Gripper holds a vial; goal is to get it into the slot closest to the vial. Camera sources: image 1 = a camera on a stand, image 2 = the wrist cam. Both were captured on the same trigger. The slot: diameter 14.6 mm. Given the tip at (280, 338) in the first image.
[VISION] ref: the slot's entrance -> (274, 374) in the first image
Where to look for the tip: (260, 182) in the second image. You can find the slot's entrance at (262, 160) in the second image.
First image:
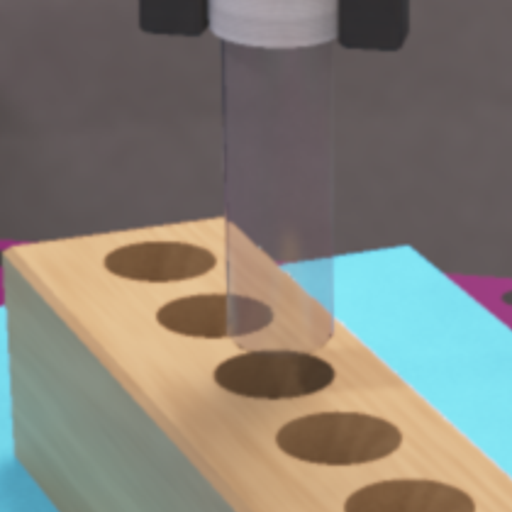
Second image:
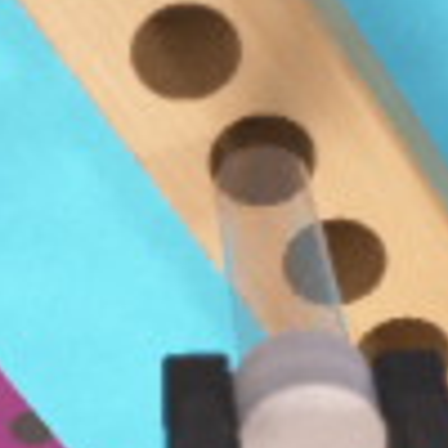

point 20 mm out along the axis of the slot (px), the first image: (272, 221)
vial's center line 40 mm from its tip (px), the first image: (276, 23)
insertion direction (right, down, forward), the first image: [-0.09, 0.90, 0.42]
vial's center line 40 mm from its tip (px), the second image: (300, 389)
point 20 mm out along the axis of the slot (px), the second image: (280, 249)
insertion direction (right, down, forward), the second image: [-0.01, -0.37, 0.93]
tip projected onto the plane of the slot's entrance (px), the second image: (257, 163)
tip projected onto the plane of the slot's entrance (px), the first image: (281, 373)
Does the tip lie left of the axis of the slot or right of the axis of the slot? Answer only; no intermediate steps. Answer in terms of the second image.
left
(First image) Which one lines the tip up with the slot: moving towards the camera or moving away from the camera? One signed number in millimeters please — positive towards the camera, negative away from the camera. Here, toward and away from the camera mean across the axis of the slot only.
0.3
